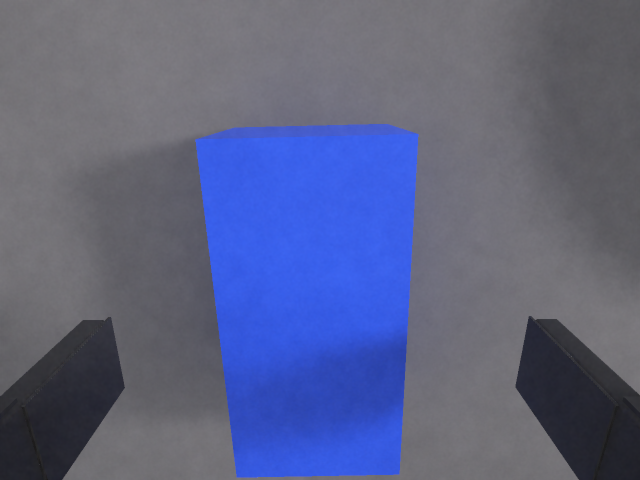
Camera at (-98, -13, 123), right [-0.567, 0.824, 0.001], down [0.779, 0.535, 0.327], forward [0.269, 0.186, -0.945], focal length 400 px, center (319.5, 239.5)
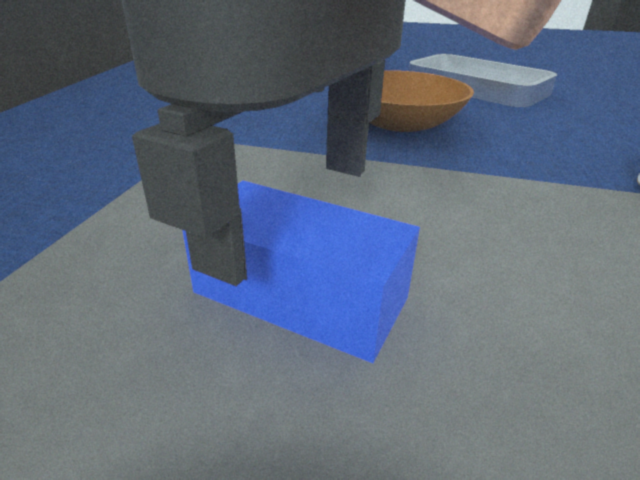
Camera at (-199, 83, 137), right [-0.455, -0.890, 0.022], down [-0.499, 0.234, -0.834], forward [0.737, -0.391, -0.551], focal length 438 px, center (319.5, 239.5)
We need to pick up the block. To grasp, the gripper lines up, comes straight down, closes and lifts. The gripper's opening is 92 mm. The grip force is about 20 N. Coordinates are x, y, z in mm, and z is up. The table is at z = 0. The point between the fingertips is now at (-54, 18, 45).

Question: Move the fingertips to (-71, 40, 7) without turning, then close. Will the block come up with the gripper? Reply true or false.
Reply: false

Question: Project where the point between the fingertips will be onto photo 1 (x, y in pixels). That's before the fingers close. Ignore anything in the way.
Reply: (407, 277)

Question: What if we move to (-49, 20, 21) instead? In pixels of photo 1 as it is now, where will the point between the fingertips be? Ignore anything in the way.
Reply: (315, 317)

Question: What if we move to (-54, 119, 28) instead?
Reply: (583, 475)
